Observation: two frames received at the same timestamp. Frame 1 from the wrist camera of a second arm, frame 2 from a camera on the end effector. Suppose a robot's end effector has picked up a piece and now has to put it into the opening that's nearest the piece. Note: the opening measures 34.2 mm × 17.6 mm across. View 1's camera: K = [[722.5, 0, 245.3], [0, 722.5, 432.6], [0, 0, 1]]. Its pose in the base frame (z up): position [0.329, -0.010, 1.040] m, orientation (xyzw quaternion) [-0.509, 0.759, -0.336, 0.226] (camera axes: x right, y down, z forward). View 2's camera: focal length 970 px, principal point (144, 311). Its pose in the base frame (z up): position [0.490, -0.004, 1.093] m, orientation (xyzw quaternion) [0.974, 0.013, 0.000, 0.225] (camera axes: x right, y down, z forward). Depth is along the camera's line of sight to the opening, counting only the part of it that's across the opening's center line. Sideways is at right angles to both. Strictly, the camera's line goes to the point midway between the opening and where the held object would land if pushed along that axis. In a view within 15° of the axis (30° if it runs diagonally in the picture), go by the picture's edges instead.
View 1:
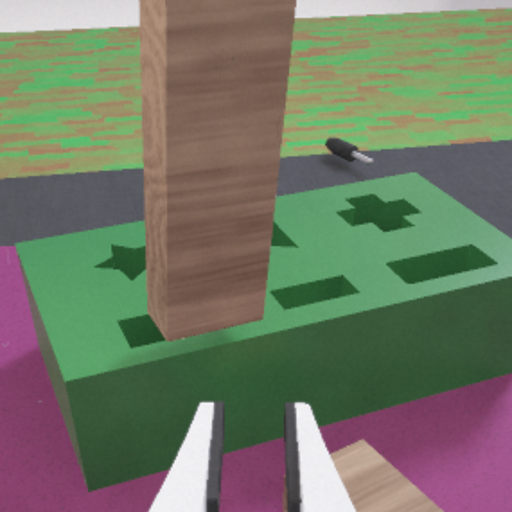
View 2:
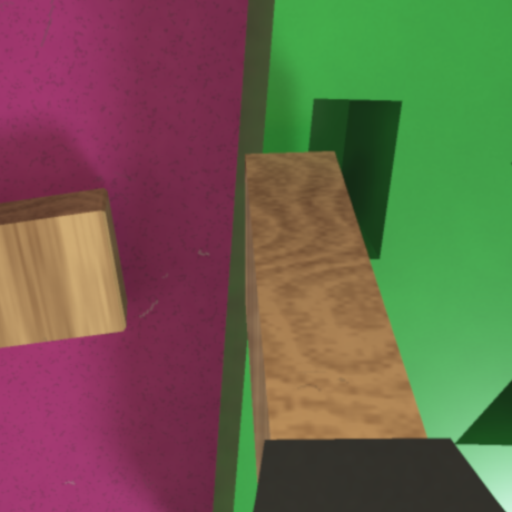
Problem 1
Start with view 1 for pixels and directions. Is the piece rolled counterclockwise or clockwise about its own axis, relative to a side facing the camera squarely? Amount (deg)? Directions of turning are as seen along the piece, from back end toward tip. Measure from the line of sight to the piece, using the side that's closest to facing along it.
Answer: 26 degrees counterclockwise

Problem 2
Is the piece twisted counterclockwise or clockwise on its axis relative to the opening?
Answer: counterclockwise

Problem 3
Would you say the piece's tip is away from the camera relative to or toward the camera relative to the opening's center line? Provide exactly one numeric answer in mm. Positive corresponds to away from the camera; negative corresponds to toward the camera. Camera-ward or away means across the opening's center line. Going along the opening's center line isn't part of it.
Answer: -9.9

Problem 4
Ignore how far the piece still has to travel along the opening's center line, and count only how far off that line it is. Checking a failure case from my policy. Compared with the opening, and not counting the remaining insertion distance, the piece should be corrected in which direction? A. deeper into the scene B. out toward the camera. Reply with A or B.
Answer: A

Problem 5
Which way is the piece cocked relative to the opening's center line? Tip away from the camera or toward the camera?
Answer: away

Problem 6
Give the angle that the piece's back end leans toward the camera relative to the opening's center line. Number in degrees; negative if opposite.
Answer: 2

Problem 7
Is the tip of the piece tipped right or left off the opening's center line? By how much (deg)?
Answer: 4 degrees left
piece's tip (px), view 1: (205, 317)
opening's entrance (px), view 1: (172, 323)
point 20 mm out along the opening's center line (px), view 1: (167, 271)
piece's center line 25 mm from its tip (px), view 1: (208, 249)
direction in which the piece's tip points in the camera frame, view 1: [-0.07, 0.72, 0.69]
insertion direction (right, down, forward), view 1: [0.00, 0.74, 0.67]
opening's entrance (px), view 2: (347, 181)
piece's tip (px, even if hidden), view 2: (287, 230)
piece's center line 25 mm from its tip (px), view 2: (297, 288)
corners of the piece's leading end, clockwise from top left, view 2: (249, 156), (329, 153), (323, 299), (249, 300)
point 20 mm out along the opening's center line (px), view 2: (367, 215)
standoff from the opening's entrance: 8.2 mm
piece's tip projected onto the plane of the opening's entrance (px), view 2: (282, 216)
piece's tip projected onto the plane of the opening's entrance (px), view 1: (206, 338)

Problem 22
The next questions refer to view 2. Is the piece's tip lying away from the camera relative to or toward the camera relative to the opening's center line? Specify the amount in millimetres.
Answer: 0.9 mm away

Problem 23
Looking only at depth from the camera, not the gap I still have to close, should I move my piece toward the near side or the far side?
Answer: Toward the near side.

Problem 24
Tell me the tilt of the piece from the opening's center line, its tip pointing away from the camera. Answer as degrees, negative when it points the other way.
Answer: -1

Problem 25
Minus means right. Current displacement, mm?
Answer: 15.0 mm

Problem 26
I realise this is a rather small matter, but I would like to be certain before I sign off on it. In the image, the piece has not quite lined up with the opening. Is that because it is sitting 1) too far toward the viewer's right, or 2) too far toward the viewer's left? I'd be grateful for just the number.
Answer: 2
